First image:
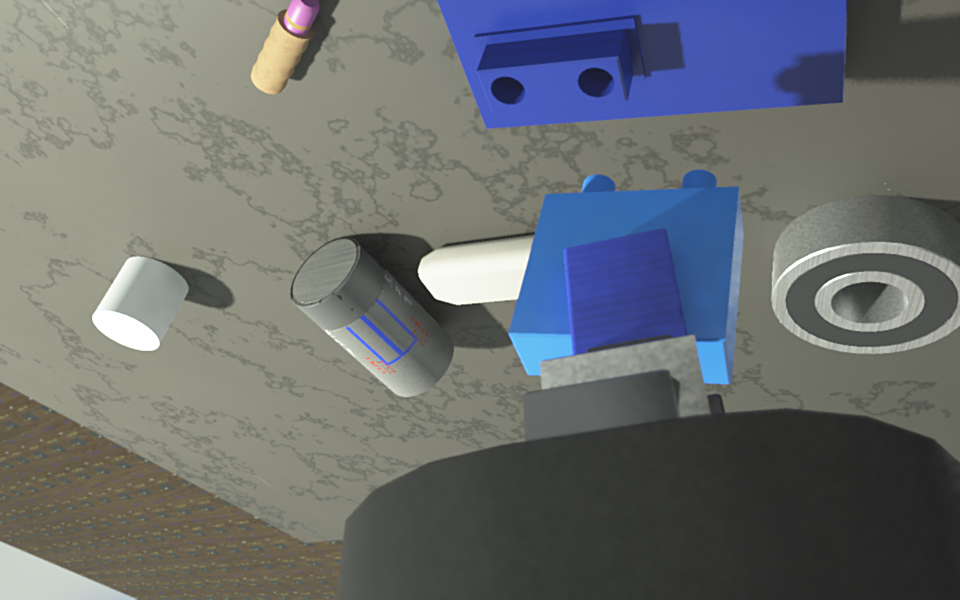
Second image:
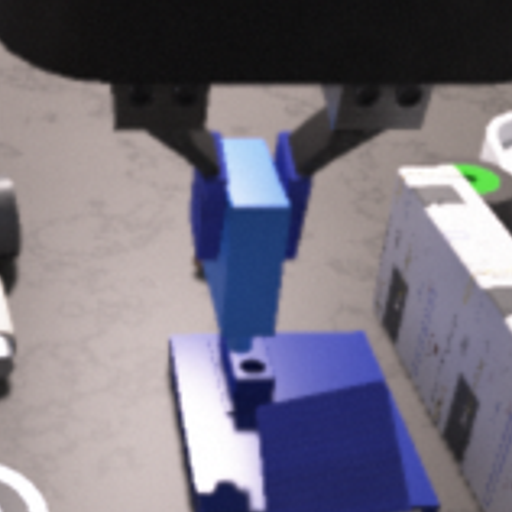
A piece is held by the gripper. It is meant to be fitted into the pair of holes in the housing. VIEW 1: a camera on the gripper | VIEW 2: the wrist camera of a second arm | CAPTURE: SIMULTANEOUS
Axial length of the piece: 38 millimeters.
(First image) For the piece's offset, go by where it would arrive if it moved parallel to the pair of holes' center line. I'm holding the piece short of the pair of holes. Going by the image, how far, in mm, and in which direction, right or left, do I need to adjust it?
21.5 mm, left

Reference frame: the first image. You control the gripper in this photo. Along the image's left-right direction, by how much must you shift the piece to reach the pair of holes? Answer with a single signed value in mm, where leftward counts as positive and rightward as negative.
+21.5 mm

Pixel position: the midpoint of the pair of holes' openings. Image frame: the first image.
(551, 86)

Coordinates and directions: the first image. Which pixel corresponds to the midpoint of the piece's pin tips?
(648, 181)

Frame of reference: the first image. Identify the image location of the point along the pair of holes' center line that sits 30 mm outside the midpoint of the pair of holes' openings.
(518, 200)

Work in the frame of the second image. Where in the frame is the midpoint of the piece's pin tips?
(233, 327)

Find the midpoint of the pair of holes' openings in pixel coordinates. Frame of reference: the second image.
(247, 346)

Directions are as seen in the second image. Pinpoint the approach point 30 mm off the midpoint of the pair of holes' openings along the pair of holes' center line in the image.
(258, 241)

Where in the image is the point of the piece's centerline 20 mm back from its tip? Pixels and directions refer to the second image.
(241, 249)

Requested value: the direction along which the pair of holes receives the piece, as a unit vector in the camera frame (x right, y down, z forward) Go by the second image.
[-0.03, 0.76, 0.65]

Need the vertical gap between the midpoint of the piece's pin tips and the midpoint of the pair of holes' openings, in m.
0.0188

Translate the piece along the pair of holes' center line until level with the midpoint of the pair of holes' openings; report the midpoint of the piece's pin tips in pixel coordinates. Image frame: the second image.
(227, 393)

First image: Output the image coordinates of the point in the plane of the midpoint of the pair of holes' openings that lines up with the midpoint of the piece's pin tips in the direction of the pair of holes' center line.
(661, 110)

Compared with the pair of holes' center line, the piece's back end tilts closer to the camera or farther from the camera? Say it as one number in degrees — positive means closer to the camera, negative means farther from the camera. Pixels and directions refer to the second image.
0
